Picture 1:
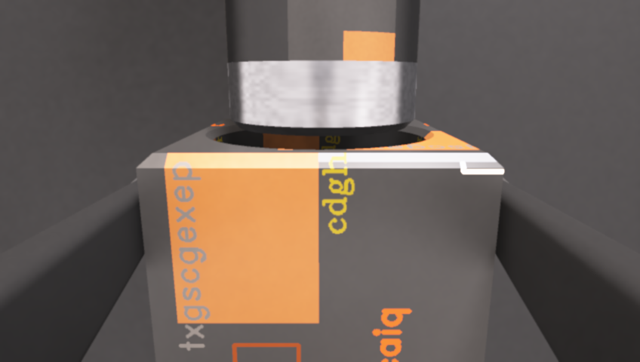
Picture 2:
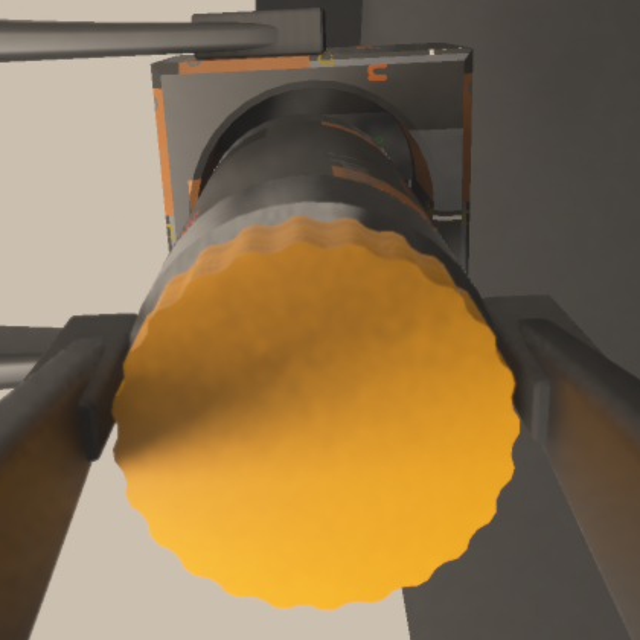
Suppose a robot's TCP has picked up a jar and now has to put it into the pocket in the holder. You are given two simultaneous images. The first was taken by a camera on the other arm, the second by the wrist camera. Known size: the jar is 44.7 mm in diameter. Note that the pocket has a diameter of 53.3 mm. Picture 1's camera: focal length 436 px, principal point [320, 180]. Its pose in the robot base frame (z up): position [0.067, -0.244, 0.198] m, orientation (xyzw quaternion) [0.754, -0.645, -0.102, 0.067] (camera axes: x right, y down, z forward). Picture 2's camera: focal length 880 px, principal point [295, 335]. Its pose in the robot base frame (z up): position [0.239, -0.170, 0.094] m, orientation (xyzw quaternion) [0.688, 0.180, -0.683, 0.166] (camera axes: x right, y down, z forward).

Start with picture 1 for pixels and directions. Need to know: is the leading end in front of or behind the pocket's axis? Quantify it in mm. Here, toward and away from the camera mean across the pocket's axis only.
in front, 2.4 mm
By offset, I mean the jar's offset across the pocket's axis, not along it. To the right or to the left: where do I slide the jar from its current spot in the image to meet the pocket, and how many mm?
To the left, 0.6 mm
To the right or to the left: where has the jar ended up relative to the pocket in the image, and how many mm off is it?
To the right, 0.6 mm
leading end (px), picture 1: [322, 124]
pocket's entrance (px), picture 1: [319, 131]
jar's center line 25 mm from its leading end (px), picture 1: [322, 18]
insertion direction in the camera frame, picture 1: [0.00, 0.97, 0.24]
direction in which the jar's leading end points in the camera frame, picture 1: [0.00, 0.97, 0.24]
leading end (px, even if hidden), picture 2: [305, 216]
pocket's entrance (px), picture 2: [316, 211]
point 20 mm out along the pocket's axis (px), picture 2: [318, 231]
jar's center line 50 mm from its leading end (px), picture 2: [308, 279]
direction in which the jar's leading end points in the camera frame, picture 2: [0.00, -0.34, 0.94]
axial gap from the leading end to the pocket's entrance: 1.9 mm
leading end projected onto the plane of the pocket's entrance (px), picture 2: [305, 214]
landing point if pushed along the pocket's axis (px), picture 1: [322, 132]
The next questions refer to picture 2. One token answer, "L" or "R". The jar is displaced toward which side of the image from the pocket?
L
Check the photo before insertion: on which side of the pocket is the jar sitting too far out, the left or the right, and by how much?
The left, 2.4 mm
